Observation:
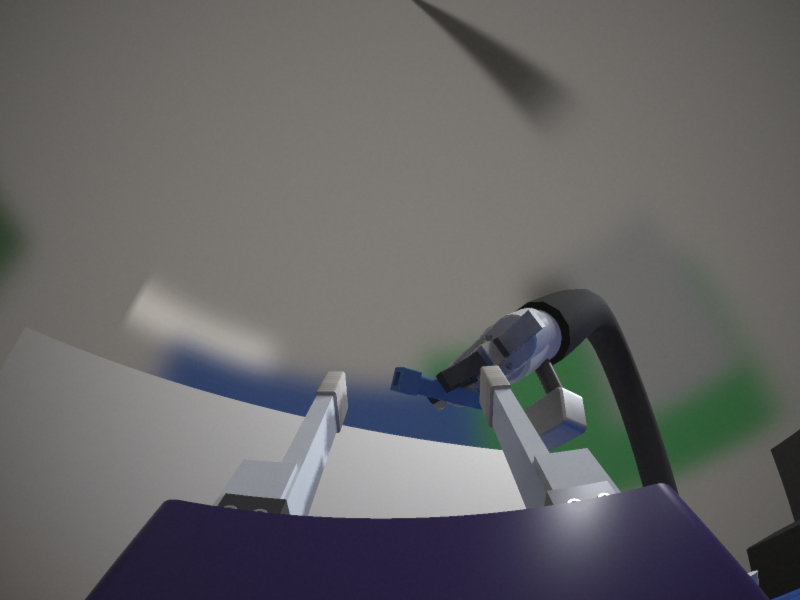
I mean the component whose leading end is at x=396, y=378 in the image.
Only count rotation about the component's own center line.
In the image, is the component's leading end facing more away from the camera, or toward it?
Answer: Toward
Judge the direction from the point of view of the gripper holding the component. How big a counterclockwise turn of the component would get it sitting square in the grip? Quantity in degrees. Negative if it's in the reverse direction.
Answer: -31
